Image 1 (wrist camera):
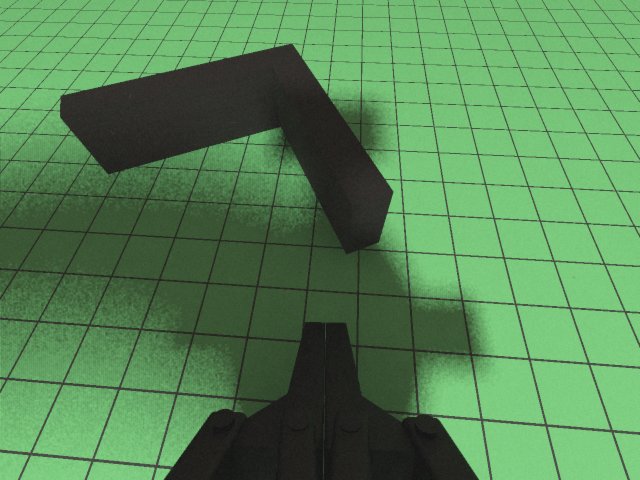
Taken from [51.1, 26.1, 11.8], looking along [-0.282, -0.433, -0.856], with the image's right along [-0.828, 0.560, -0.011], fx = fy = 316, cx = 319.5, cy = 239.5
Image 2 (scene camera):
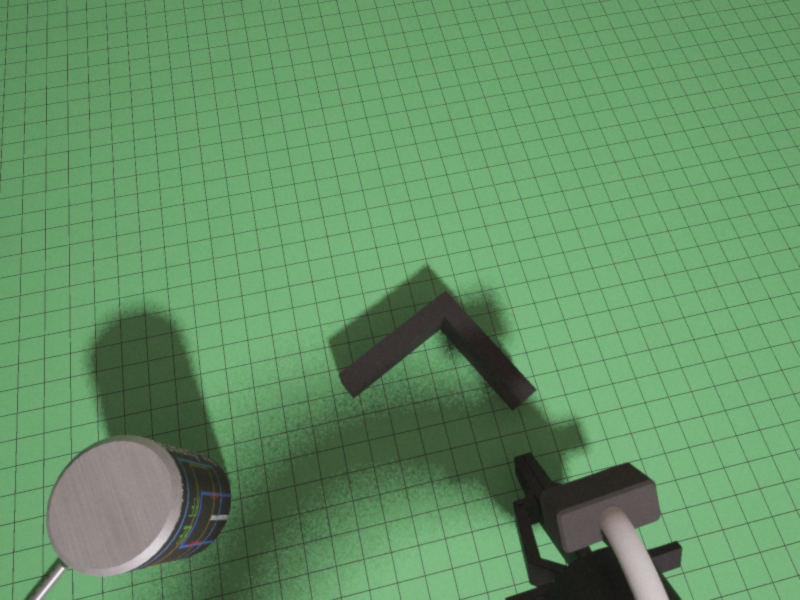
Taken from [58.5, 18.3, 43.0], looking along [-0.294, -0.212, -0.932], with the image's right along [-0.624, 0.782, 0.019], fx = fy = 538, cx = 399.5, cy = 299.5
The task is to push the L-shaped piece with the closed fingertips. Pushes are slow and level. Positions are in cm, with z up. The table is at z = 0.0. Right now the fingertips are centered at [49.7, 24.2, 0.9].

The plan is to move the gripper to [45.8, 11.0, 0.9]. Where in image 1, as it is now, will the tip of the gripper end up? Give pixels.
[247, 102]

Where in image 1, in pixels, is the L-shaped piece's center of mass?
[252, 127]

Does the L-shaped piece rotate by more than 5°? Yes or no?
No

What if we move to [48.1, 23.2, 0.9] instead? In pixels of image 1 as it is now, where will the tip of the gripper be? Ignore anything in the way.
[346, 298]

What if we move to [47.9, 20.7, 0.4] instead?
[313, 252]

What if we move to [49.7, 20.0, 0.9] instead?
[265, 256]
